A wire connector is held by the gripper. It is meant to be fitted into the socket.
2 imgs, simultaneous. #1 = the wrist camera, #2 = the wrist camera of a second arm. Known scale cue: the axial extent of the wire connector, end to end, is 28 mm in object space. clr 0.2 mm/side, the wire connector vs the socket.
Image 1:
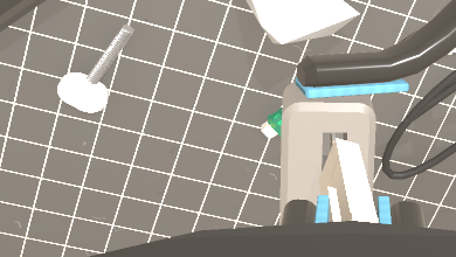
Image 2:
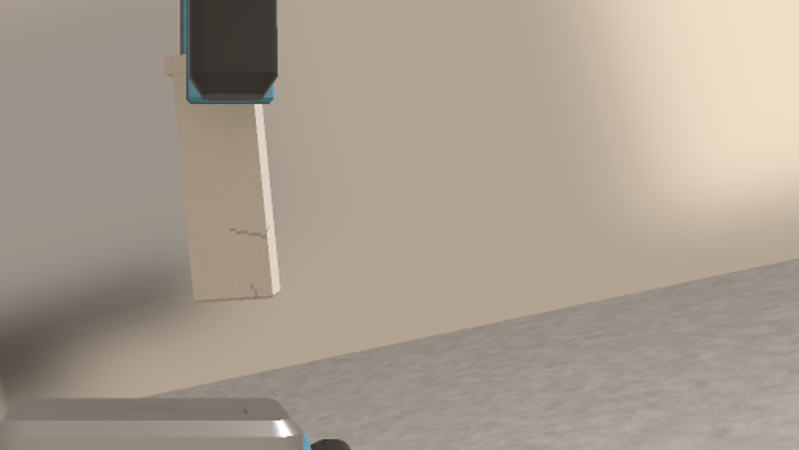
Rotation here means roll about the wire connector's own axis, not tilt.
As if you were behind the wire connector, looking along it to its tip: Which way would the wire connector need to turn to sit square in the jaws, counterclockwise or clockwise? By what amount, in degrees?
Counterclockwise, 20 deg

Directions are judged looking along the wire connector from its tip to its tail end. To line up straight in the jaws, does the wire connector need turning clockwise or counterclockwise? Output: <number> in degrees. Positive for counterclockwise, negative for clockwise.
-20
